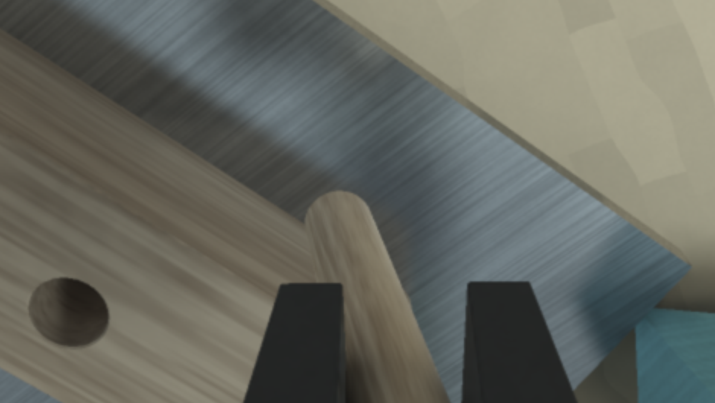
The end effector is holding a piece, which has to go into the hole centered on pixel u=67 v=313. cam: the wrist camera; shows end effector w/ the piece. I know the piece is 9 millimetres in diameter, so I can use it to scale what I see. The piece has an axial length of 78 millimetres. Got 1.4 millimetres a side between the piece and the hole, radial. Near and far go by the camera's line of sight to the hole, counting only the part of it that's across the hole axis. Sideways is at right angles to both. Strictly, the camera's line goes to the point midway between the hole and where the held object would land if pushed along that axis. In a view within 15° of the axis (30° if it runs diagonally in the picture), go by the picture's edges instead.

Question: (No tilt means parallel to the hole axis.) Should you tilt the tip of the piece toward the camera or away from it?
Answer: toward

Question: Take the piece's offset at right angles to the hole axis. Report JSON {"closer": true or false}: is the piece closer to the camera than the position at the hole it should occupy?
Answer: {"closer": true}

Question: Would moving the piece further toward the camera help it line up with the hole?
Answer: No

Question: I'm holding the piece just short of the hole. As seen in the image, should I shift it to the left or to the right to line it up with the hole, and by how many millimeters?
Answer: To the left, 31.1 mm

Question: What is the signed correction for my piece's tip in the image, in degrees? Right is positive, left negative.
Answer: 7°

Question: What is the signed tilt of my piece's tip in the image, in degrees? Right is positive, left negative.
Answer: -7°

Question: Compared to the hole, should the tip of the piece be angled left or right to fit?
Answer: Right.
